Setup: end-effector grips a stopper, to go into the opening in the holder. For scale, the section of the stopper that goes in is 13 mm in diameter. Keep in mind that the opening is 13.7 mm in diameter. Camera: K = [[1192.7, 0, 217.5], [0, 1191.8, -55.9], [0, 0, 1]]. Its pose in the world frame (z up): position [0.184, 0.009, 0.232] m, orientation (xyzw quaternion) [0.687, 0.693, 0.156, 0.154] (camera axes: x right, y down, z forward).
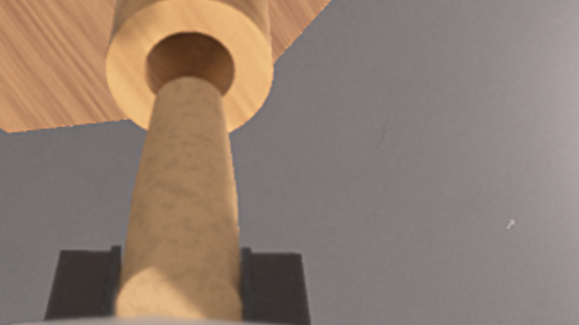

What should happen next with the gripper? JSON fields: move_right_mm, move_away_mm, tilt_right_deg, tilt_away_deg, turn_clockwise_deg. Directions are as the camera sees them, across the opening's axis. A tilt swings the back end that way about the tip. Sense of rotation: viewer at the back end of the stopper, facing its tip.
{"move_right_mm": -0.1, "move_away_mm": 0.1, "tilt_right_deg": 0, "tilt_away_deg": 1, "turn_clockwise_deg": 0}
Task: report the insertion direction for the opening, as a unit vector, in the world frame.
[0.00, 0.00, -1.00]
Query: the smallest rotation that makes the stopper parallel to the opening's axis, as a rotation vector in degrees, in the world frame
[0, 1, 0]
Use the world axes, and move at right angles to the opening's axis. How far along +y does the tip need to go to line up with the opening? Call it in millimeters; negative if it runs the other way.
0
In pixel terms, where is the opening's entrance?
(189, 70)
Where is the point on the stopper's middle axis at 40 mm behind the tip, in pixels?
(179, 301)
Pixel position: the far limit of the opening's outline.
(188, 109)
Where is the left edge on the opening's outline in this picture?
(143, 69)
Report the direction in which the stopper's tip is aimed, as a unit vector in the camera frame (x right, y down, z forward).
[0.00, -0.41, 0.91]
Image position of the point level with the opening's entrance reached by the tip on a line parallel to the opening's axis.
(190, 70)
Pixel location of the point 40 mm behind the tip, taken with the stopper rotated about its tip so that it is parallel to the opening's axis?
(181, 307)
